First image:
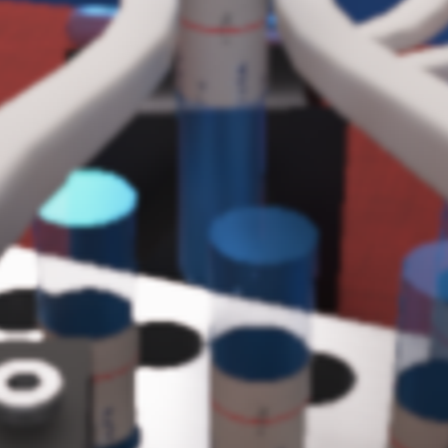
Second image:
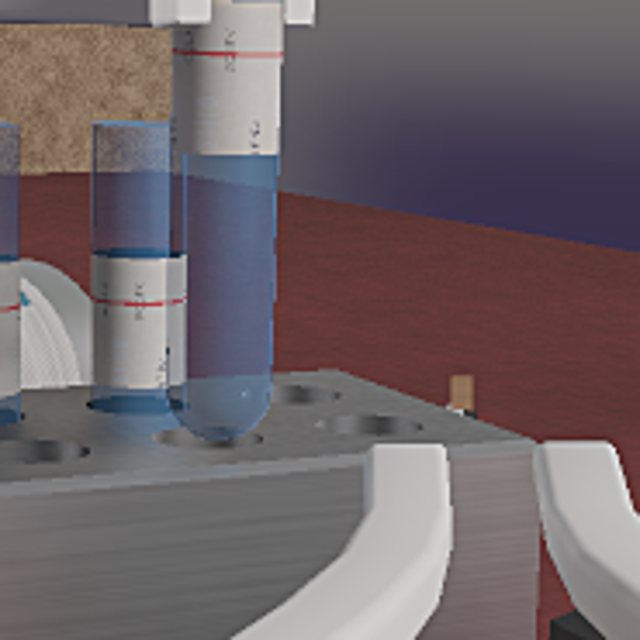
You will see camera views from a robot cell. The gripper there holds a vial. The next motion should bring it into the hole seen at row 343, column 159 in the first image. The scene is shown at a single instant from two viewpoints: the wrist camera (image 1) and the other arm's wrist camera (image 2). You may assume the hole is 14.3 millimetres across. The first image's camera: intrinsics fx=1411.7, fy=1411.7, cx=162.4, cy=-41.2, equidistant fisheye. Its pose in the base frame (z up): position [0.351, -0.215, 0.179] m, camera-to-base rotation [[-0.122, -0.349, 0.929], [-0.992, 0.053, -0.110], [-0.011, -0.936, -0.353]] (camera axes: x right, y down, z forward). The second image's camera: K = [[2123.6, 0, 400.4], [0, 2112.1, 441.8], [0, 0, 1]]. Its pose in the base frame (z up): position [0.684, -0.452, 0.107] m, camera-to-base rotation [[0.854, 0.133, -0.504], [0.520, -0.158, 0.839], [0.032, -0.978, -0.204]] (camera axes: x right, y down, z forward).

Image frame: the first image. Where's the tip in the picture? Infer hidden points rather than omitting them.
(219, 289)
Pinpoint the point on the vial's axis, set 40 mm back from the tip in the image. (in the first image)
(222, 57)
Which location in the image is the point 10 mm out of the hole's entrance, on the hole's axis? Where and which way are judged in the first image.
(158, 289)
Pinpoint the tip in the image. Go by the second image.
(217, 438)
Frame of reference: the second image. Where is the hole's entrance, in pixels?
(208, 437)
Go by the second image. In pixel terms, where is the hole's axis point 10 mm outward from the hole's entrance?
(209, 361)
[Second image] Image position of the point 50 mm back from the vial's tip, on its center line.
(227, 25)
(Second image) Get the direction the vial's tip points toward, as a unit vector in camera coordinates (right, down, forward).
[-0.04, 0.98, 0.21]
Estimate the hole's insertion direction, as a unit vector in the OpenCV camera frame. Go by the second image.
[-0.03, 0.98, 0.20]
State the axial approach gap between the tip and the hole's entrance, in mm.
3 mm
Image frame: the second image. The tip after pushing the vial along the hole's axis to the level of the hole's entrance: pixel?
(217, 461)
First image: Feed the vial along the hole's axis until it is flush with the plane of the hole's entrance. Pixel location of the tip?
(219, 304)
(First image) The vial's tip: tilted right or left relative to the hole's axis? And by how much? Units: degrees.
0 deg
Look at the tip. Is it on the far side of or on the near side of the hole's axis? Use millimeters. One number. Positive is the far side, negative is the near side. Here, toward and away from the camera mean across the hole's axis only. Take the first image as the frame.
11
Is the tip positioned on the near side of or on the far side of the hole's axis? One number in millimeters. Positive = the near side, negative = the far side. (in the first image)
-11
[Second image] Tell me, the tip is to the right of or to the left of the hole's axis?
Right
